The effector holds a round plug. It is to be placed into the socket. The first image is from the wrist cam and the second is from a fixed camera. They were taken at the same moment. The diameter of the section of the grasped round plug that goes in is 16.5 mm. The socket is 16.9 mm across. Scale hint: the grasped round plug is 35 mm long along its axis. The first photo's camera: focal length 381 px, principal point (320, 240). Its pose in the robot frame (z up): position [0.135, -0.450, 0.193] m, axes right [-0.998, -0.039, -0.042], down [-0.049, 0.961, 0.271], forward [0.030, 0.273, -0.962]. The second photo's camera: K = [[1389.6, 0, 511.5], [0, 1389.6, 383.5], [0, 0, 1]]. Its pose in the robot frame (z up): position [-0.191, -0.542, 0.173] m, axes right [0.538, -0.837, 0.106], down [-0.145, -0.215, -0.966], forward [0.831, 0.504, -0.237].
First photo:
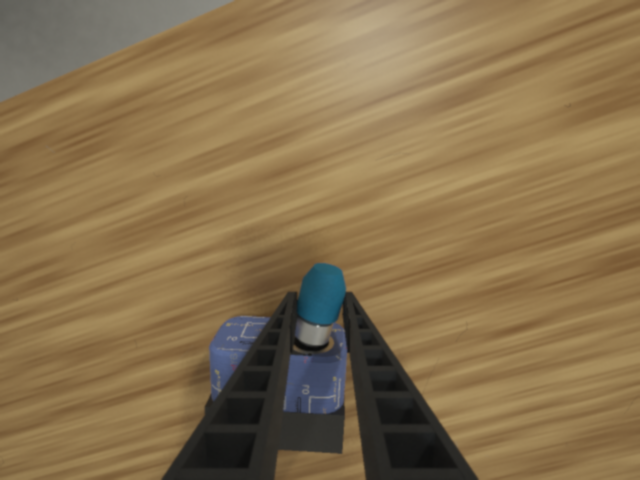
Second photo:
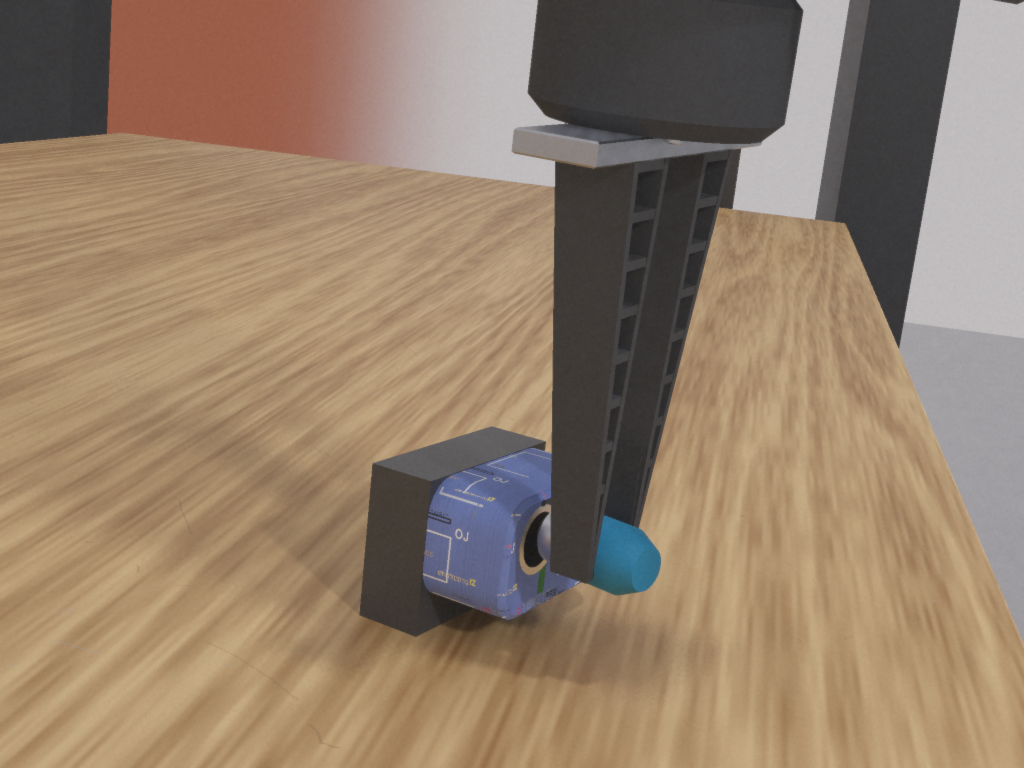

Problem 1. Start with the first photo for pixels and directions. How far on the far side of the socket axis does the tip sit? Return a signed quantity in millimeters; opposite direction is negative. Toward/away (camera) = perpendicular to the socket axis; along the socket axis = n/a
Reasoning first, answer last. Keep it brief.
The first photo: tip at (310, 339), socket at (311, 341)
The second photo: tip at (550, 531), socket at (538, 539)
Let g be the gap along the axis, d the offset away from the first photo's camera, and s the offset to the right in the first photo
s ≈ -0.5 mm
In the first photo it looks 1.1 mm out along the axis: 0.86 g + 0.51 d = 1.1
In the second photo it looks -3.3 mm across the axis (down is positive): 0.9 d + 0.43 s = -3.3
Solving: g = 3.3 mm, d = -3.4 mm
=> -3.4
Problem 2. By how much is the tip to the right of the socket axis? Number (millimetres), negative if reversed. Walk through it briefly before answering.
Tip at (310, 339), socket at (311, 341)
Gap along the axis ≈ 3.3 mm
Pushed straight in, it lands at (310, 345)
Its miss has a component of 1.0 px to the left
Scale that way ≈ 2.16 px/mm
Offset = 1.0 / 2.16 = 0.5 mm
=> -0.5
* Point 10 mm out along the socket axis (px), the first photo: (312, 322)
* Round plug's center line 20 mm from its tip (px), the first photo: (320, 300)
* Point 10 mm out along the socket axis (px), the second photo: (568, 549)
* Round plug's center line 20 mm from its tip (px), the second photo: (603, 552)
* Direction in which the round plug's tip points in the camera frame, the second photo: [-0.72, -0.23, 0.65]
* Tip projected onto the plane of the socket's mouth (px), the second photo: (540, 528)
